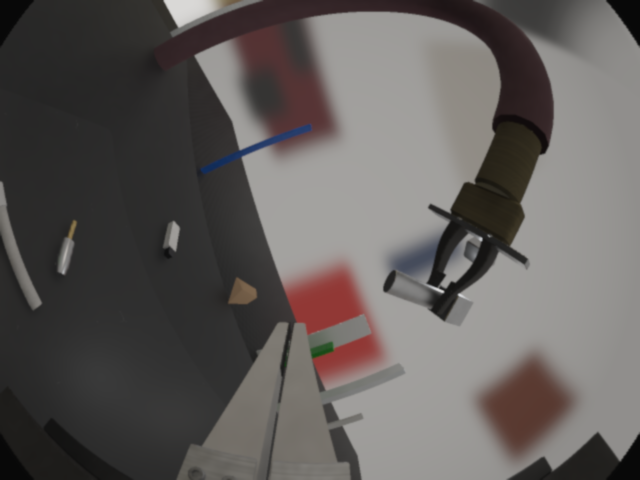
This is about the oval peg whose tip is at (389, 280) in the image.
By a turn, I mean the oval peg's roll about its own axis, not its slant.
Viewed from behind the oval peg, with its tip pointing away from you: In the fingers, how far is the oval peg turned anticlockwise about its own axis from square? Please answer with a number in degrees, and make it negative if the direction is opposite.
-9
